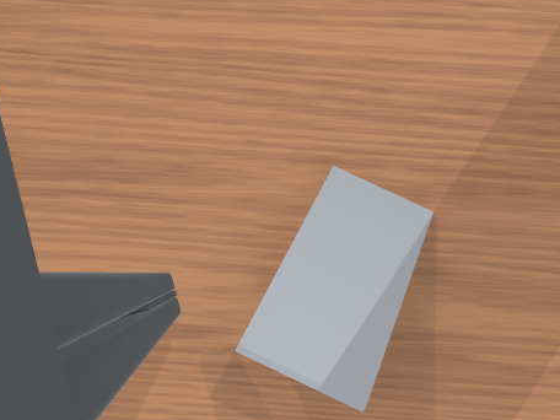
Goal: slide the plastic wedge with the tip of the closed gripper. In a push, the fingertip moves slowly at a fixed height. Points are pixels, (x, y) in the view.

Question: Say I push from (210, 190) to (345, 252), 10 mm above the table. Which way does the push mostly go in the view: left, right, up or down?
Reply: right

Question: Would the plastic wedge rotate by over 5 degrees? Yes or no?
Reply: Yes
